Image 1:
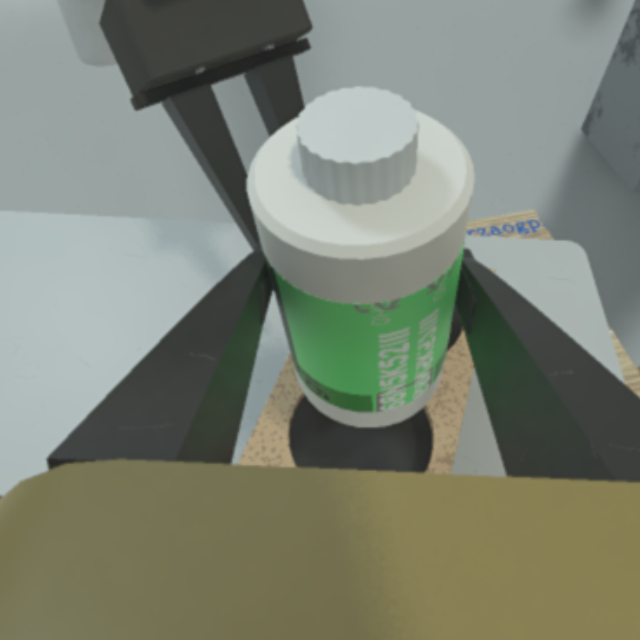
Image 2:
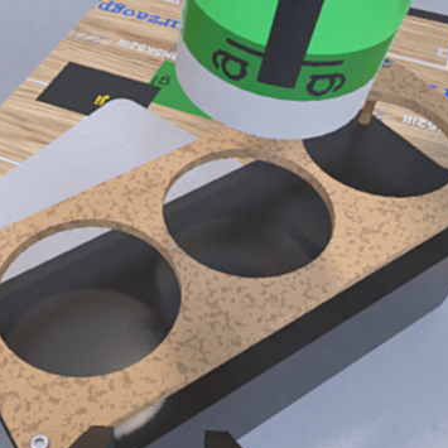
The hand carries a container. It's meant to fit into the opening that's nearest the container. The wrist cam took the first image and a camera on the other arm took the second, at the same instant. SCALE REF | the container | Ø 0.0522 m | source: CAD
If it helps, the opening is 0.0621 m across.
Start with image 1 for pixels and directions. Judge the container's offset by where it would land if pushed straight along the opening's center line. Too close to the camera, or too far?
Too far.
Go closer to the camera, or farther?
Closer.
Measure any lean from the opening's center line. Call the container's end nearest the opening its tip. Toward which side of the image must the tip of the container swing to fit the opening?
Left
